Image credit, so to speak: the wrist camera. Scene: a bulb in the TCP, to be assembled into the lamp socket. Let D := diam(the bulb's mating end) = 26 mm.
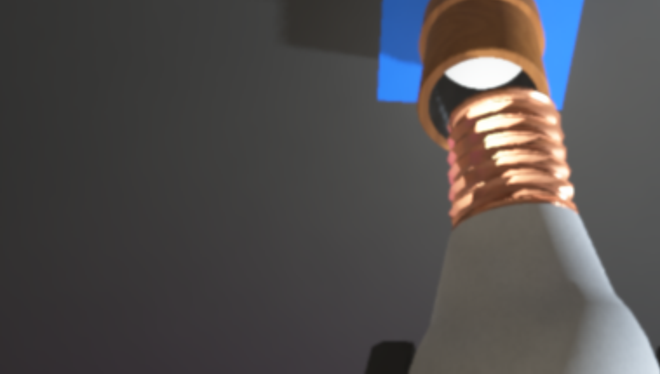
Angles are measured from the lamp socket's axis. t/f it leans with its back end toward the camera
false
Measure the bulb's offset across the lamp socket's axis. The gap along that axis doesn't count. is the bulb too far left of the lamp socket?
no
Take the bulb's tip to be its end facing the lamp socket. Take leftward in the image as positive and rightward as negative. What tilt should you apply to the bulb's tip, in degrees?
-2°
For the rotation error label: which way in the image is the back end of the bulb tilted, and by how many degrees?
Right, 2°
